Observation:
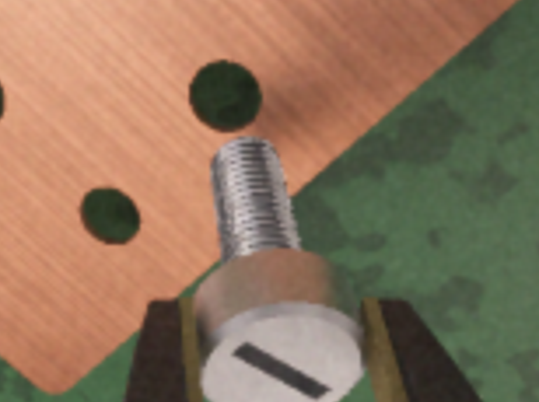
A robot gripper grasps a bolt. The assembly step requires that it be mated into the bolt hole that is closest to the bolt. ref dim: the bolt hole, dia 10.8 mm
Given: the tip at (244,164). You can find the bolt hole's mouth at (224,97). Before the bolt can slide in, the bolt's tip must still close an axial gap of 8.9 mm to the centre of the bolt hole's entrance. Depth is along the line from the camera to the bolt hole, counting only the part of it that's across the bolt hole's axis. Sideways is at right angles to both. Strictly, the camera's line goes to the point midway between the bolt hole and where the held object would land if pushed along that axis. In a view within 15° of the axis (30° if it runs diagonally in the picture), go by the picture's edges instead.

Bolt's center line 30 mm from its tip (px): (271,312)
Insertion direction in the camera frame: [0.34, -0.59, 0.73]
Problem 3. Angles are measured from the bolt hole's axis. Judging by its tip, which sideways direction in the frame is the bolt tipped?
Left
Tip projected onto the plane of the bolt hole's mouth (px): (258,138)
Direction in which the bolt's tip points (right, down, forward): [0.00, -0.73, 0.69]
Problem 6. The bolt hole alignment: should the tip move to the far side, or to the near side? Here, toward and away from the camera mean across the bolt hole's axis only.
Near side
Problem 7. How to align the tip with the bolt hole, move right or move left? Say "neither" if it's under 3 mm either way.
Left
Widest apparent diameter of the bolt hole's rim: 75 px
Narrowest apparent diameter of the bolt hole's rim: 71 px
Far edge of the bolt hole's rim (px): (207,127)
